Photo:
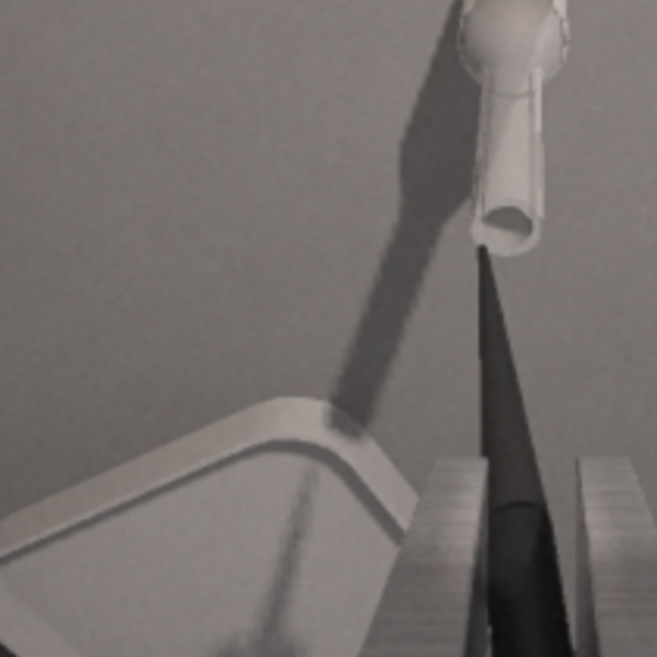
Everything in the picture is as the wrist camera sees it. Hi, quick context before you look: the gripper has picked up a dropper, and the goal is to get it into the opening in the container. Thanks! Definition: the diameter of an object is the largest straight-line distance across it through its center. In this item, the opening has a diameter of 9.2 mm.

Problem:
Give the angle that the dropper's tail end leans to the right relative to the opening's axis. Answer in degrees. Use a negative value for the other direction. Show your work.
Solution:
Tip at [482, 248]
50 mm back along its center line: [515, 513]
If it were straight, that would be at [464, 514]
The difference has a component of 50.4 px to the right
At about 8.27 px/mm, that's 50.4 / 8.27 = 6.1 mm
Its tail end leans asin(6.1 / 50) = 7° that way, so its tip points to the left
Answer: 7
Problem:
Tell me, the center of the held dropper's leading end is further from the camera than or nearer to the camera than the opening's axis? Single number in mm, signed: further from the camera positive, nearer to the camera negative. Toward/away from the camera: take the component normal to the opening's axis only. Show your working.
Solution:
Tip at [482, 248], opening at [506, 227]
Gap along the axis ≈ 9.8 mm
Pushed straight in, it lands at [485, 211]
Its miss has a component of 14.7 px nearer to the camera
Scale that way ≈ 4.56 px/mm
Offset = 14.7 / 4.56 = 3.2 mm
Answer: -3.2
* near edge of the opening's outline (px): [507, 206]
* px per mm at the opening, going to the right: 5.7
